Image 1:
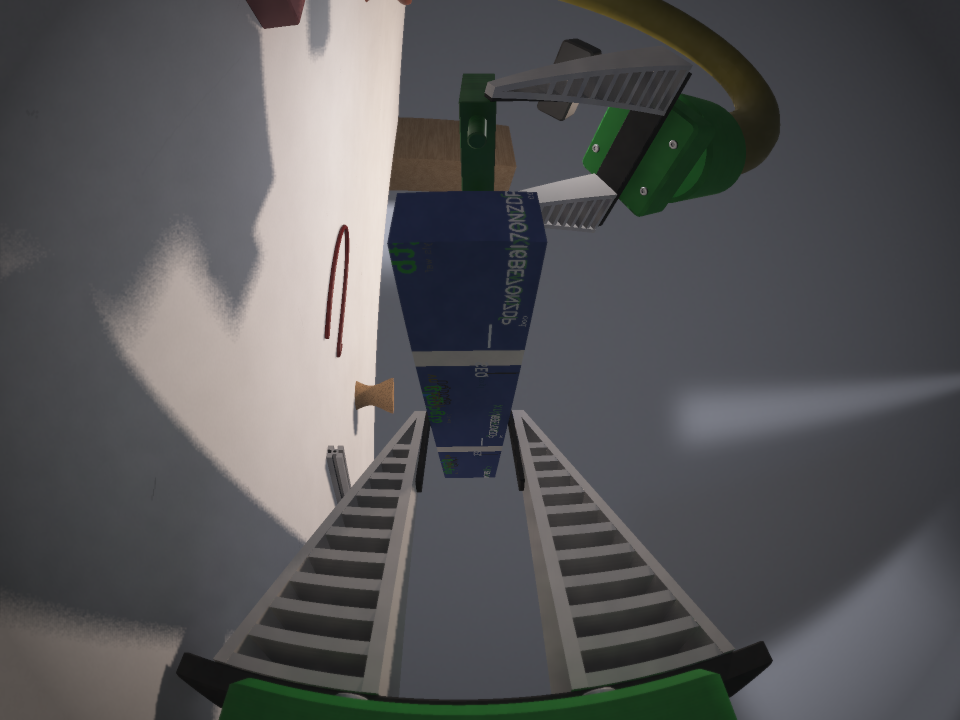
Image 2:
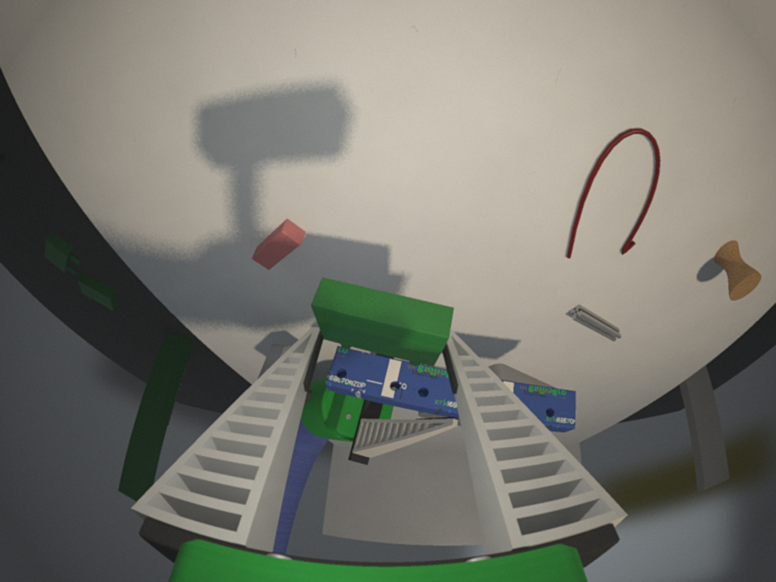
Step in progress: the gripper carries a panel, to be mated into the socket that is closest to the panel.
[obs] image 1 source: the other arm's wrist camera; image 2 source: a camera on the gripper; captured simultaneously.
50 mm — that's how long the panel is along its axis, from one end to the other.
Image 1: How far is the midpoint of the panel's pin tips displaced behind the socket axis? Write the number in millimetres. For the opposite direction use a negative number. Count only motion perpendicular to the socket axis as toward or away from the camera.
7.8

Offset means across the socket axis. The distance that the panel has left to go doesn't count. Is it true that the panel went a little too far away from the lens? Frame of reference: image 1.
Yes

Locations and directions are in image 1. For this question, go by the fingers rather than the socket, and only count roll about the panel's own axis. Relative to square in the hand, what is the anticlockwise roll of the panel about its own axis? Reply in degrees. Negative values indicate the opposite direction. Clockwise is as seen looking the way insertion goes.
-14

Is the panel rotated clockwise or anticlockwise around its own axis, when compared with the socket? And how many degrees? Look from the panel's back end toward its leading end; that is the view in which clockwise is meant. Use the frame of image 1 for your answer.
1° clockwise

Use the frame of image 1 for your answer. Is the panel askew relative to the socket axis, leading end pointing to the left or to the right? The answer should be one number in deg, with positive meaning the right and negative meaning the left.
-2

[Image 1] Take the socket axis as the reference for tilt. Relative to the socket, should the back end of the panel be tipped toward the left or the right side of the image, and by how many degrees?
Toward the left side, 2 degrees

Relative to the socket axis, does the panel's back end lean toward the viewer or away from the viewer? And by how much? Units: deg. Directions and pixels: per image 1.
1° away

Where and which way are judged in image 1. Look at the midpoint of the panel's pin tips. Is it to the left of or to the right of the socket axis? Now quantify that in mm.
1.5 mm left

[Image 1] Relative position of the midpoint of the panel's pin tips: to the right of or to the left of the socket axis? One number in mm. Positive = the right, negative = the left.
-1.5
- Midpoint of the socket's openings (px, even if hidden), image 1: [485, 272]
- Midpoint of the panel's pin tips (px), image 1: [477, 185]
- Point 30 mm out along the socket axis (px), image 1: [482, 201]
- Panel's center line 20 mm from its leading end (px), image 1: [477, 157]
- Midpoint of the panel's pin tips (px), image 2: [380, 352]
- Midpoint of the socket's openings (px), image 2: [368, 379]
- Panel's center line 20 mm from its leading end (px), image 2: [381, 337]
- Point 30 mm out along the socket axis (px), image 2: [366, 364]
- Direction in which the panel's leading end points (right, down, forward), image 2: [-0.03, 0.51, 0.86]
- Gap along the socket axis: 49.9 mm
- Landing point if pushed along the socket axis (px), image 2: [380, 380]
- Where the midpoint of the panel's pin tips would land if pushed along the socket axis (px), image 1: [480, 292]

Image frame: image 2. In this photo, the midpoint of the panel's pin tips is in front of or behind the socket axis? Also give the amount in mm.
1.1 mm in front

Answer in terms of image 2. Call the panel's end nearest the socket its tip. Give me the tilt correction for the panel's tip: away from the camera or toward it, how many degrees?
Toward the camera, 2°

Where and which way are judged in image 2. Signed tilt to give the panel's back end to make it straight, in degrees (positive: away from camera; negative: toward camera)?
+2°
